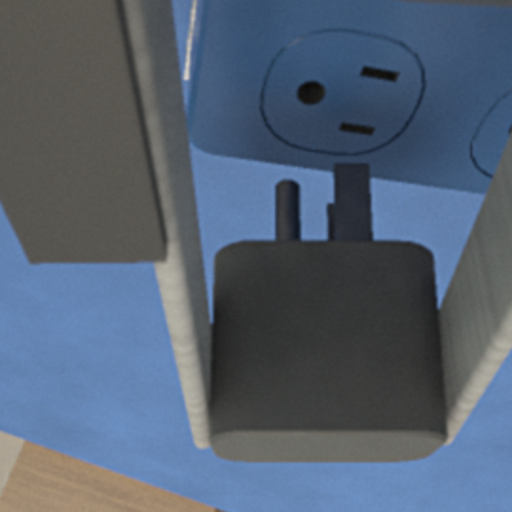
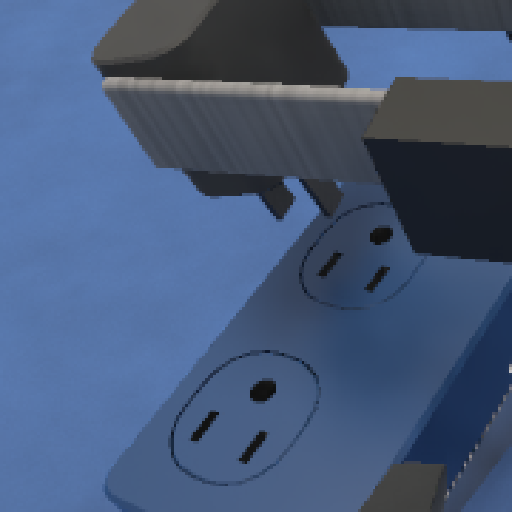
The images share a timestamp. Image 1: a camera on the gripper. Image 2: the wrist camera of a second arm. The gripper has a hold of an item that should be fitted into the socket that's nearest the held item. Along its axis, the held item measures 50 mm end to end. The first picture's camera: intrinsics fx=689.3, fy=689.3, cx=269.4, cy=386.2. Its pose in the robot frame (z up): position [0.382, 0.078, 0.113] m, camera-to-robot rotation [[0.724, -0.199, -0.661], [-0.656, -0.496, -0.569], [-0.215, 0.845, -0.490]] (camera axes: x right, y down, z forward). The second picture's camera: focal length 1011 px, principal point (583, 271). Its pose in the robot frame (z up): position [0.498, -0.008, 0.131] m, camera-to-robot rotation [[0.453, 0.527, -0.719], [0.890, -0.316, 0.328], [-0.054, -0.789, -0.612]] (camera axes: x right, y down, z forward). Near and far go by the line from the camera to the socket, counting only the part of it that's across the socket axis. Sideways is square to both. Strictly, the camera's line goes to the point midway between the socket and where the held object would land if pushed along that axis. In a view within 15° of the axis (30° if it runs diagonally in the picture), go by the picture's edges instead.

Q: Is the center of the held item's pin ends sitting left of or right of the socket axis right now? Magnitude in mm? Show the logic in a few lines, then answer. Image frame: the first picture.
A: Leading end at (319, 184), socket at (341, 98)
Gap along the axis ≈ 14.3 mm
Pushed straight in, it lands at (315, 129)
Its miss has a component of 28.8 px left
Scale that way ≈ 5.31 px/mm
Offset = 28.8 / 5.31 = 5.4 mm
So: Left, 5.4 mm

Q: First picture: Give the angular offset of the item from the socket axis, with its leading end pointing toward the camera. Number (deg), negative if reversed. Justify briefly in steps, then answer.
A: If it were straight, the item would be seen about 47° from end-on
It's seen about 57° from end-on
Its back end leans 57 - 47 = 10° away from the camera, so its leading end points toward the camera
So: 10

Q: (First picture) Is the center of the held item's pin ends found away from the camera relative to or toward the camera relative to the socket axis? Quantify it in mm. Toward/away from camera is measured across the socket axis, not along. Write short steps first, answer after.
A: The first picture: leading end at (319, 184), socket at (341, 98)
The second picture: leading end at (321, 191), socket at (366, 254)
Let g be the gap along the axis, d the offset away from the first picture's camera, and s the offset to the right in the first picture
s ≈ -5.4 mm
In the first picture it looks 14.1 mm out along the axis: 0.65 g + 0.76 d + 0.02 s = 14.1
In the second picture it looks -2.4 mm across the axis (right is positive): -0.84 d - 0.55 s = -2.4
Solving: g = 14.4 mm, d = 6.4 mm
So: Away, 6.4 mm

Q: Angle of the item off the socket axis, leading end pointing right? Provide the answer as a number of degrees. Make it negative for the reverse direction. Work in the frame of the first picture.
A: 3

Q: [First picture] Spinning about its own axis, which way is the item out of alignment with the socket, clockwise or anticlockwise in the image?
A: It's out anticlockwise.

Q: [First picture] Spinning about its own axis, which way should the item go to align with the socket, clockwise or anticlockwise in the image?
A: It should go clockwise.
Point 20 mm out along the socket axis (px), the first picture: (349, 179)
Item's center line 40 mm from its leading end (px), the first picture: (324, 392)
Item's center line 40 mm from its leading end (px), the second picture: (211, 37)
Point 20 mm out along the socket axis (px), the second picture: (334, 190)
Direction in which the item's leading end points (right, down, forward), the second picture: [0.33, 0.65, 0.69]
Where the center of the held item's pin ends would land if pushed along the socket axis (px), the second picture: (344, 236)
